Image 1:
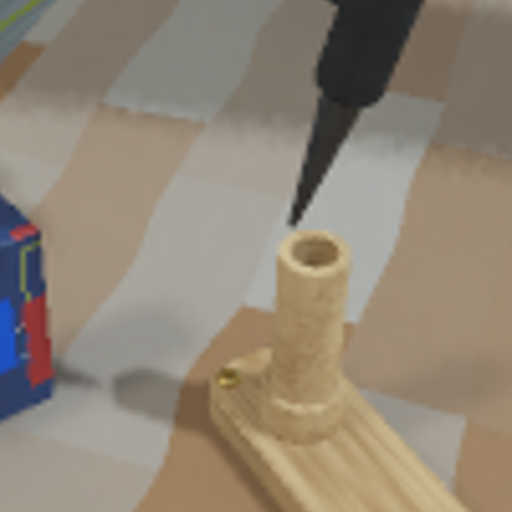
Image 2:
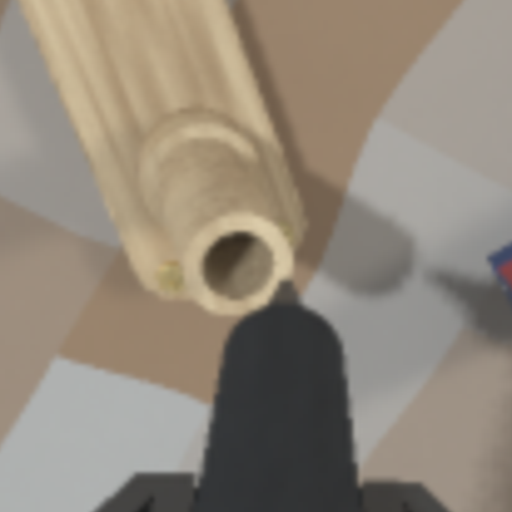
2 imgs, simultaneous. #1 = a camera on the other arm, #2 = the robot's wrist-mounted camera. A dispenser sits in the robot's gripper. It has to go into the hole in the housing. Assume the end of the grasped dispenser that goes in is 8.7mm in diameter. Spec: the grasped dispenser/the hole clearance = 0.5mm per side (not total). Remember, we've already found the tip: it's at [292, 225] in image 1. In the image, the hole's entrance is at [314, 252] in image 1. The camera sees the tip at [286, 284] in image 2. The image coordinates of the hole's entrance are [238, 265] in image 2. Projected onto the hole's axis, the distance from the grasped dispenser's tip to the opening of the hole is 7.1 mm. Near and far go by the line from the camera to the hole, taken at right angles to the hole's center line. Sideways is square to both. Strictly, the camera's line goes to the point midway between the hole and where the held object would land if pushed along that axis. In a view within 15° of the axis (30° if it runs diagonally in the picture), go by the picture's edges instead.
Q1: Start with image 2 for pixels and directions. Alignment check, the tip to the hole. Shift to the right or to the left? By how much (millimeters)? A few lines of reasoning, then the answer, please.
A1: Tip at [286, 284], hole at [238, 265]
Gap along the axis ≈ 7.1 mm
Pushed straight in, it lands at [276, 263]
Its miss has a component of 35.3 px to the right
Scale that way ≈ 7.66 px/mm
Offset = 35.3 / 7.66 = 4.6 mm
=> left, 4.6 mm
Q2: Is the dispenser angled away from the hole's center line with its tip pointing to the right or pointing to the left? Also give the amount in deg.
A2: right, 6 degrees
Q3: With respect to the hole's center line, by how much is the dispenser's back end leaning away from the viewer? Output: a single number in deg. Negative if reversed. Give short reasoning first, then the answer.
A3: If it were straight, the dispenser would be seen about 25° from end-on
It's seen about 13° from end-on
Its back end leans 25 - 13 = 12° toward the viewer, so its tip points away from the viewer
=> -12
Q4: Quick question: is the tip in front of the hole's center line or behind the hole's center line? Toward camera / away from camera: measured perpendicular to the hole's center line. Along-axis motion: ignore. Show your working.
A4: Image 2: tip at [286, 284], hole at [238, 265]
Image 1: tip at [292, 225], hole at [314, 252]
Let g be the gap along the axis, d the offset away from image 2's camera, and s the offset to the right in image 2
s ≈ 4.6 mm
In image 2 it looks 4.5 mm out along the axis: 0.4 g + 0.92 d - 0.03 s = 4.5
In image 1 it looks 4.7 mm out along the axis: 0.78 g + 0.48 d - 0.39 s = 4.7
Solving: g = 7.1 mm, d = 1.9 mm
=> behind
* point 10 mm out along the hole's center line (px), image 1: [318, 210]
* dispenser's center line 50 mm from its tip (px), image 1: [376, 14]
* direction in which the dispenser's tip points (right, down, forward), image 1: [-0.23, 0.62, 0.75]
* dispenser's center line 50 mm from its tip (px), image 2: [281, 404]
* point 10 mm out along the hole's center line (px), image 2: [250, 295]
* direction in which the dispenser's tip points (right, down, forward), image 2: [0.01, -0.21, 0.98]
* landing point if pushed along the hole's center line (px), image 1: [289, 254]
